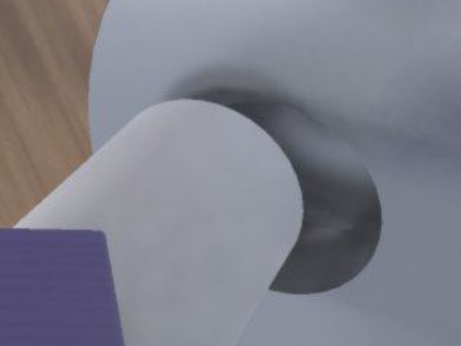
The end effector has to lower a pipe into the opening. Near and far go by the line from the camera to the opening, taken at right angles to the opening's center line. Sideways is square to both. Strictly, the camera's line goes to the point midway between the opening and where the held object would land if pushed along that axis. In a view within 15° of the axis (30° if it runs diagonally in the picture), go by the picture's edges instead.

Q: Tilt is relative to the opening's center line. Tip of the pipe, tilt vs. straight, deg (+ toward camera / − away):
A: -2°

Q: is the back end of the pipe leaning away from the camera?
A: no

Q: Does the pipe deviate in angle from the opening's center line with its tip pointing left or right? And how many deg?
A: 2° left

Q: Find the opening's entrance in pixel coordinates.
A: [270, 200]

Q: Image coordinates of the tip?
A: [202, 192]

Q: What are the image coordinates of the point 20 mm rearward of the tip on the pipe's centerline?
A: [159, 244]

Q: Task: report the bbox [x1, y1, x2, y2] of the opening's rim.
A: [173, 101, 381, 294]

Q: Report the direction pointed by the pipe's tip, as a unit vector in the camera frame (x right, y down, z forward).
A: [0.53, -0.35, 0.77]

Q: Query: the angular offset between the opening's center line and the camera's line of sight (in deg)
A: 36

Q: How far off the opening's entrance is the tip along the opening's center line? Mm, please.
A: 8.9 mm

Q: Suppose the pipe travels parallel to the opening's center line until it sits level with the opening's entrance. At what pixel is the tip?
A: [221, 172]

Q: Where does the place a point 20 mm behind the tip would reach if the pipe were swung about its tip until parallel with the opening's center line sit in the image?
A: [153, 244]
